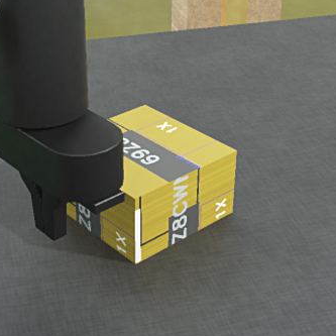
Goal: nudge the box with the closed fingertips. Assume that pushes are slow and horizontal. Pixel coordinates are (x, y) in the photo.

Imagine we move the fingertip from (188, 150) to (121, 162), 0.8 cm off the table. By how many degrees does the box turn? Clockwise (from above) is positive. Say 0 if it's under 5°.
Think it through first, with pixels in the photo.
In the photo, it goes mostly left.
The center of mass is at (140, 177). Projected to the push's height, it's at (140, 197).
The push's line passes above the center of mass.
Pushing left, above the center of mass, turns it counterclockwise.
Answer: -22
